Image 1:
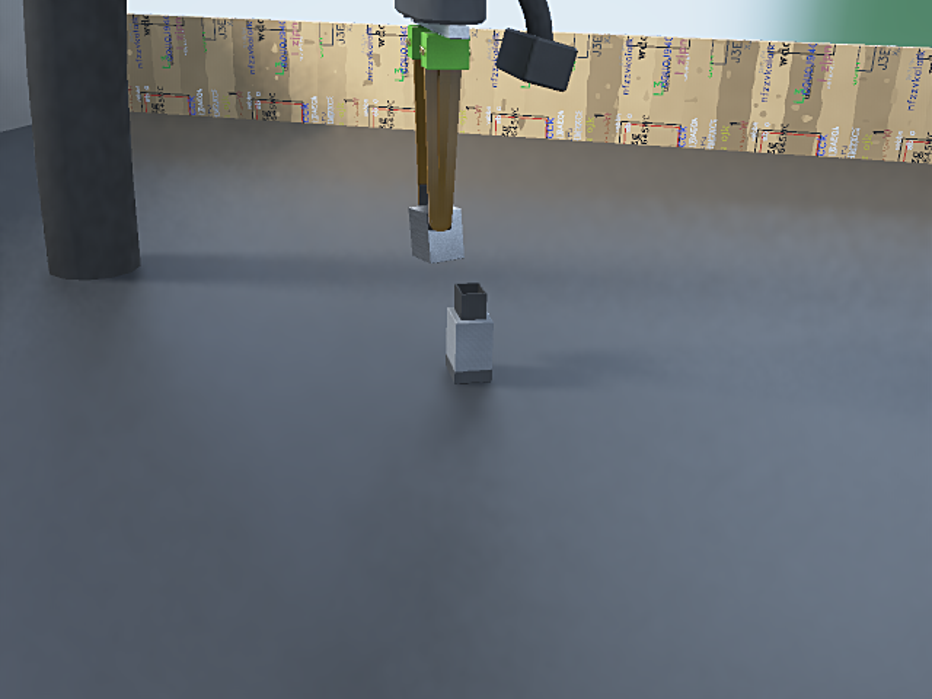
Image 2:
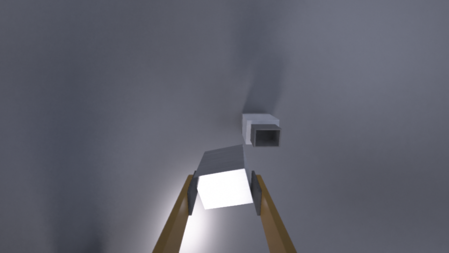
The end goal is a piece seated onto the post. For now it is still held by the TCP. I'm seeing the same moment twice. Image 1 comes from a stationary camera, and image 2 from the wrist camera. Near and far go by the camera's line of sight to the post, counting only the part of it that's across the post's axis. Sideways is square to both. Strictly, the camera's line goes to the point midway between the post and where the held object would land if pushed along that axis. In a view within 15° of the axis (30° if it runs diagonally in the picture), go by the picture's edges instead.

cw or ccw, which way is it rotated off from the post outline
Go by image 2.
ccw

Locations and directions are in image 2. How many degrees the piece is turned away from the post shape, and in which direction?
14° counterclockwise

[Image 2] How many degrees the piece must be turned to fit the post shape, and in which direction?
14° clockwise

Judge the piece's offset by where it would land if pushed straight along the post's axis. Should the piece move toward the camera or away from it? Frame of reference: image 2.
toward

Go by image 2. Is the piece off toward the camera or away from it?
away

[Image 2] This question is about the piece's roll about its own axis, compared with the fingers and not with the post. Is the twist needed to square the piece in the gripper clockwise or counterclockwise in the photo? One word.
clockwise

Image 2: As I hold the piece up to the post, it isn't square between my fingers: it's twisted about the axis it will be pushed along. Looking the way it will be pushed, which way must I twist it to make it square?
Clockwise

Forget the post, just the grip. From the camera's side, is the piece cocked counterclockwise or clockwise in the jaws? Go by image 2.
counterclockwise

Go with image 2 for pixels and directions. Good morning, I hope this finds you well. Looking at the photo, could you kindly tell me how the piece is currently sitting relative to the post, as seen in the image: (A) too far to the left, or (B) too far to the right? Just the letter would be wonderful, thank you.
A

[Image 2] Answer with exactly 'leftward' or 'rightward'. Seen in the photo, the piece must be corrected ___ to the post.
rightward

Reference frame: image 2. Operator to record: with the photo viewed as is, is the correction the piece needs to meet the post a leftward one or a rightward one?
Rightward

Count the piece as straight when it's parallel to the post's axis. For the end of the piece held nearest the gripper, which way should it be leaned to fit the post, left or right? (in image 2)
right

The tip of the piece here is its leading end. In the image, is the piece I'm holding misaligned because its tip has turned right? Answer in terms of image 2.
Yes

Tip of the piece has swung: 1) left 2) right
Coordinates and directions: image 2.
2
